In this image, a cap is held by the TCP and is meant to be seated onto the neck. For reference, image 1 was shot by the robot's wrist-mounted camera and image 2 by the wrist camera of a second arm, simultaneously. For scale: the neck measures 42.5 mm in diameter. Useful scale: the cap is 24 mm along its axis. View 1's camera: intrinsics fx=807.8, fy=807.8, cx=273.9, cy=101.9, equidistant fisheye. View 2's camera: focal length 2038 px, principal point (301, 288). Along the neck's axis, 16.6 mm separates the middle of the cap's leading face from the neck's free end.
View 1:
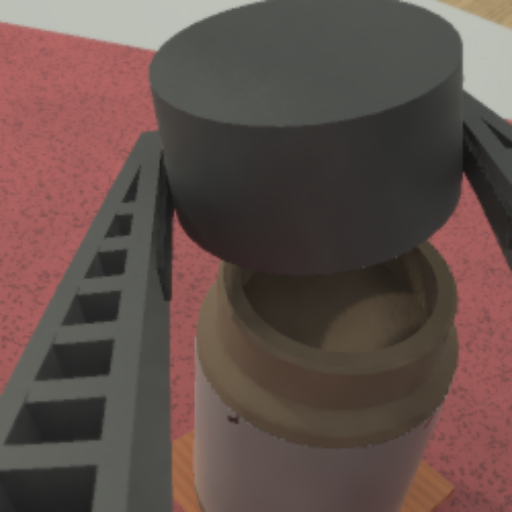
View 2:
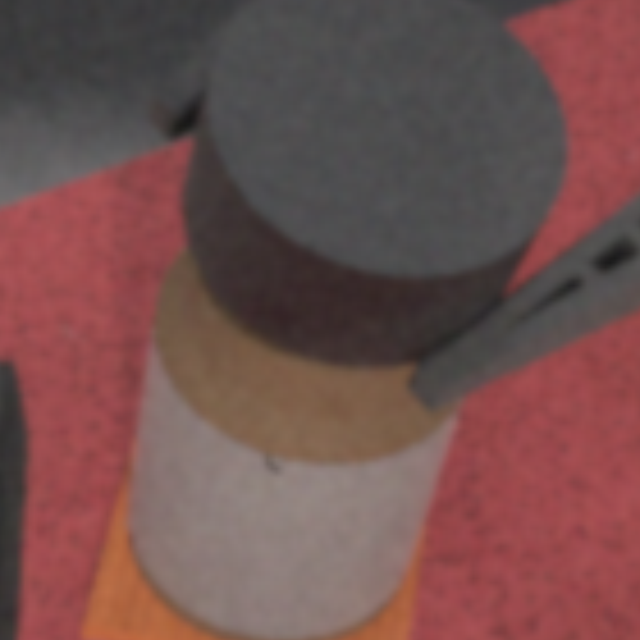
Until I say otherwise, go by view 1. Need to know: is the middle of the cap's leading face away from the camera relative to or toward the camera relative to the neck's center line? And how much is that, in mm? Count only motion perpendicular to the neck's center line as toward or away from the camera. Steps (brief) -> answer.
View 1: leading end at (317, 184), neck at (340, 276)
View 2: leading end at (350, 218), neck at (331, 260)
Let g be the gap along the axis, d the offset away from view 1's camera, and s the offset to the right in view 1
s ≈ -6.4 mm
In view 1 it looks 14.4 mm out along the axis: 0.72 g + 0.69 d + 0.02 s = 14.4
In view 2 it looks 6.4 mm out along the axis: 0.69 g - 0.47 d + 0.55 s = 6.4
Solving: g = 16.8 mm, d = 3.5 mm
Final answer: away, 3.5 mm
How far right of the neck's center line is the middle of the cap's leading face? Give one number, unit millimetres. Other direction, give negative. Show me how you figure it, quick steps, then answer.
Leading end at (317, 184), neck at (340, 276)
Gap along the axis ≈ 16.6 mm
Pushed straight on, it lands at (306, 257)
Its miss has a component of 36.0 px left
Scale that way ≈ 5.67 px/mm
Offset = 36.0 / 5.67 = 6.3 mm
Final answer: -6.3
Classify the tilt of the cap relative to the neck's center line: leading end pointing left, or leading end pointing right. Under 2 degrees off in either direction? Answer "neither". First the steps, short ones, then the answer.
Leading end at (317, 184)
20 mm back along its center line: (307, 75)
If it were straight, that would be at (331, 80)
The difference has a component of 25.6 px left
At about 6.54 px/mm, that's 25.6 / 6.54 = 3.9 mm
Its rear end leans asin(3.9 / 20) = 11° that way, so its leading end points right
Final answer: right
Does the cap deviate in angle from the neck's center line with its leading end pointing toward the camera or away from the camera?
toward
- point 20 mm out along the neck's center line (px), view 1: (356, 187)
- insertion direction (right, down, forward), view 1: [-0.08, 0.84, 0.53]
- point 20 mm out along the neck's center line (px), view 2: (353, 164)
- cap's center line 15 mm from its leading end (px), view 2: (374, 158)
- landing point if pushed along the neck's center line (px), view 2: (332, 297)
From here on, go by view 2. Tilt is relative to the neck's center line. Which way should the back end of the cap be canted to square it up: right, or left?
It should be canted left.
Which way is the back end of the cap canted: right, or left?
It's canted right.
